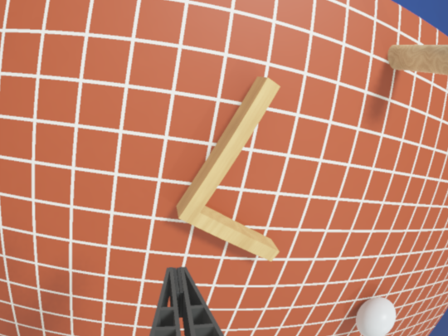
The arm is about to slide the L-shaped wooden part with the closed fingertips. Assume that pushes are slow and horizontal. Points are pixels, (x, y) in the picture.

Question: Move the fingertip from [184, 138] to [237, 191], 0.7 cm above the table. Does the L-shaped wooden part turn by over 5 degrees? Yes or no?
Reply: No
